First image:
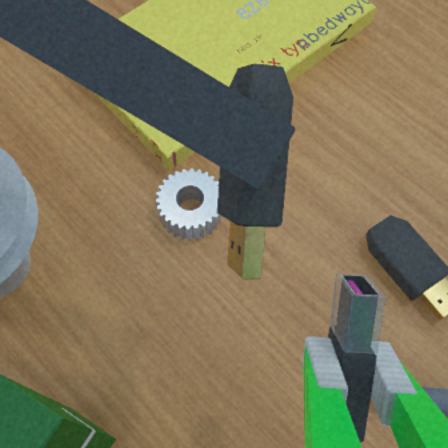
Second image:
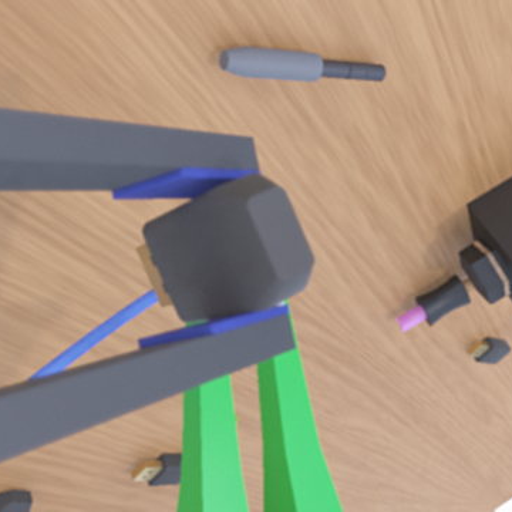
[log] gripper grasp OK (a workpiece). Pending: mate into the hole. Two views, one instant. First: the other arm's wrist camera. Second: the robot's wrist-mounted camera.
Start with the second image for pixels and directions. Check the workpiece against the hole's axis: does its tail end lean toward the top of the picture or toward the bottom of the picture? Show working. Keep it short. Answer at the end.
Leading end at [158, 273]
30 mm back along its center line: [232, 248]
If it were straight, that would be at [234, 262]
The difference has a component of 13.4 px toward the top of the picture
At about 6.65 px/mm, that's 13.4 / 6.65 = 2.0 mm
Its tail end leans asin(2.0 / 30) = 4° that way, so its leading end points toward the bottom of the picture
Final answer: up
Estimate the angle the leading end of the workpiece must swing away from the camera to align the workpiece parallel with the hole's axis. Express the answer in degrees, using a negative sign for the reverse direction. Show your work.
Leading end at [158, 273]
30 mm back along its center line: [232, 248]
If it were straight, that would be at [234, 262]
The difference has a component of 0.2 px nearer to the camera
At about 5.9 px/mm, that's 0.2 / 5.9 = 0.0 mm
Its tail end leans asin(0.0 / 30) = 0° that way
Final answer: 0
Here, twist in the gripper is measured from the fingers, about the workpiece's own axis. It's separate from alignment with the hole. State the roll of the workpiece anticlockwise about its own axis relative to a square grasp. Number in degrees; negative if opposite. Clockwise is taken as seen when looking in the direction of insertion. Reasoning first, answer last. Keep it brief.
Across its leading end, its midline runs from [145, 243] to [171, 302]
Square in the fingers, that would run from [152, 241] to [164, 305]
So it's rolled about 14° anticlockwise
Final answer: 14
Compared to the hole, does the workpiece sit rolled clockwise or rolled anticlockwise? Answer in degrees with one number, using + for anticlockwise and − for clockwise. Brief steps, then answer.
Across its leading end, its midline runs from [145, 243] to [171, 302]
Matched to the hole, that would run from [152, 241] to [164, 305]
So it's rolled about 14° anticlockwise
Final answer: 14
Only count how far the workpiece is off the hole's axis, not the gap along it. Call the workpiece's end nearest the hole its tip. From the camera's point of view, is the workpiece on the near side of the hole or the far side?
The near side.
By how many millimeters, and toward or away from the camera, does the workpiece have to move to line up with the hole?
26.2 mm away from the camera.
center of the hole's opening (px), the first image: [359, 284]
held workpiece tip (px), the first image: [243, 272]
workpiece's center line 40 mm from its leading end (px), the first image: [257, 89]
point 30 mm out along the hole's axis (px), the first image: [378, 150]
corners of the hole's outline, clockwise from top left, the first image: [341, 275], [363, 276], [379, 295], [355, 294]
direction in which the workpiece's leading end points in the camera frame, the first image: [-0.07, 0.98, 0.18]
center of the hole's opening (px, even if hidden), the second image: [277, 260]
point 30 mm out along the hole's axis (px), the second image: [367, 248]
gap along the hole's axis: 0.8 mm
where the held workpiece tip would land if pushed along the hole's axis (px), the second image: [156, 273]
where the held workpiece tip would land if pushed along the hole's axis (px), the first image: [243, 275]
